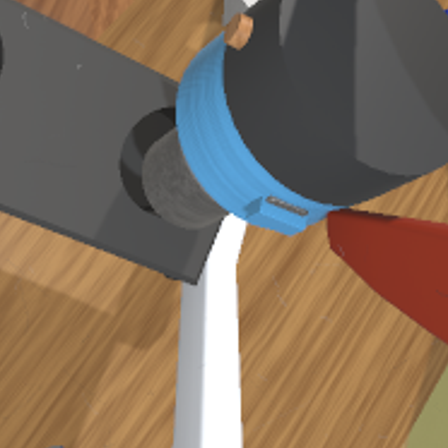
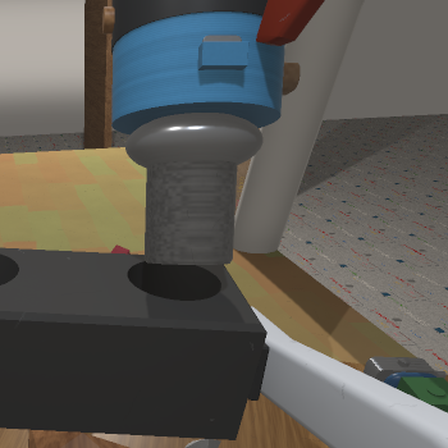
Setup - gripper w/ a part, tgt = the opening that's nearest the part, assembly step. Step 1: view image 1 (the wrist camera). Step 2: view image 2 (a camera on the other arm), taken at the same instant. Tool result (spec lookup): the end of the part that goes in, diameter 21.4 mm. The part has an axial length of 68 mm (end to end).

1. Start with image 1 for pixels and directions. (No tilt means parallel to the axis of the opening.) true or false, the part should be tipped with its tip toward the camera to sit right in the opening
false

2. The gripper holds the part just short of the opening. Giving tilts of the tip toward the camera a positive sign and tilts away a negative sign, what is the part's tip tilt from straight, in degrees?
+3°

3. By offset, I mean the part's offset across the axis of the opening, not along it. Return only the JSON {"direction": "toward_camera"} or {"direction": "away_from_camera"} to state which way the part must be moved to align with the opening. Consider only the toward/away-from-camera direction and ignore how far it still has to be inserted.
{"direction": "toward_camera"}

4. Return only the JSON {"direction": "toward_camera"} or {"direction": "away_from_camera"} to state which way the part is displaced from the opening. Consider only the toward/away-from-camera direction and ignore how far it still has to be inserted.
{"direction": "away_from_camera"}

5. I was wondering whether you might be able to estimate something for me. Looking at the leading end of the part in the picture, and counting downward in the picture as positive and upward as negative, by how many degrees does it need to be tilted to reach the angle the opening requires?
-21°

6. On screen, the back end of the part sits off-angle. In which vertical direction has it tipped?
Up

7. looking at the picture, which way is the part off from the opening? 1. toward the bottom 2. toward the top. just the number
1

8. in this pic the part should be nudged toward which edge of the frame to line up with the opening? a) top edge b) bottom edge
a

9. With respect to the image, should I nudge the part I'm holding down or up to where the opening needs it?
up
